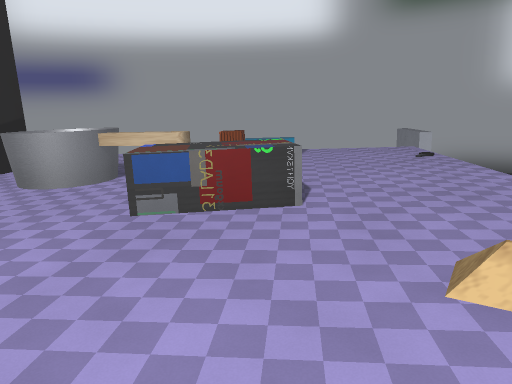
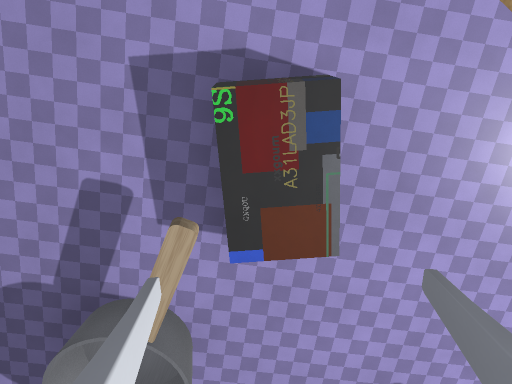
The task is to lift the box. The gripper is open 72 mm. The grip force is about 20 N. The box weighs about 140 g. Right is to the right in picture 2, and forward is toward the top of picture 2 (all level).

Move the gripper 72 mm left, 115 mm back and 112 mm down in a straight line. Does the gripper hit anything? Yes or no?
No
